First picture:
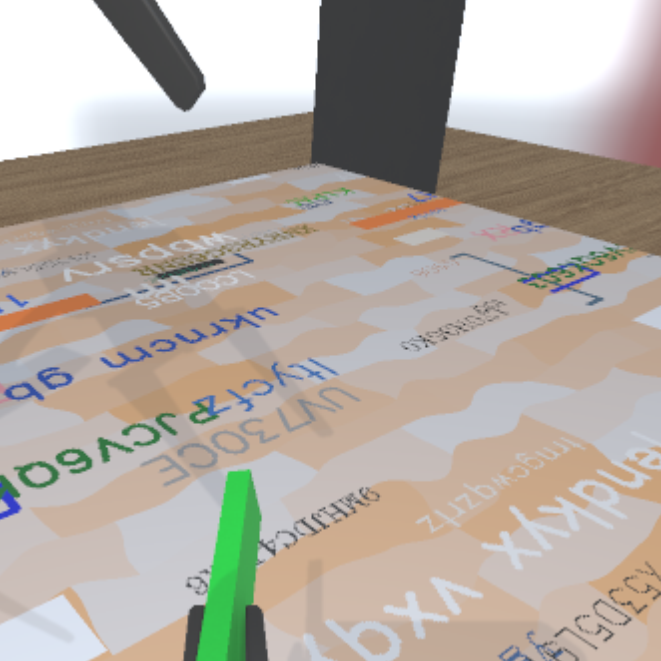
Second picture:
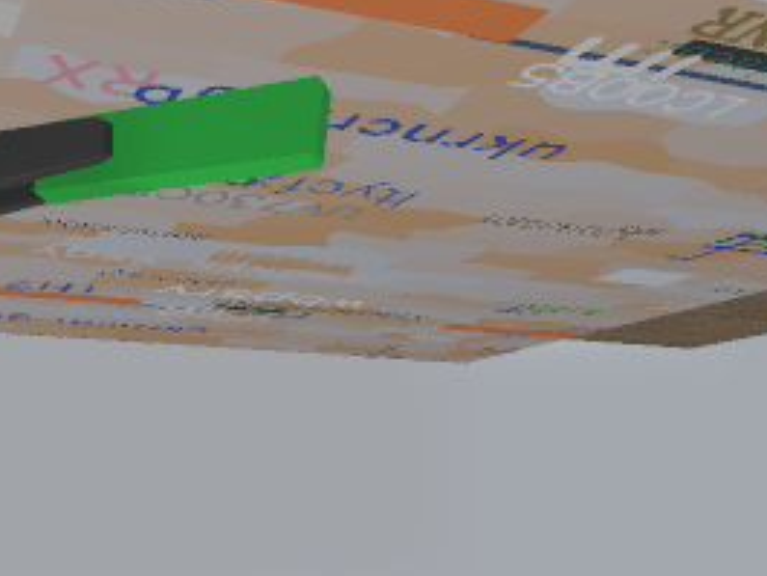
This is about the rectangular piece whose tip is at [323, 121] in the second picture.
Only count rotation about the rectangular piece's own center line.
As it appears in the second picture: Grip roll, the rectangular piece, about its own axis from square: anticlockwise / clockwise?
Clockwise
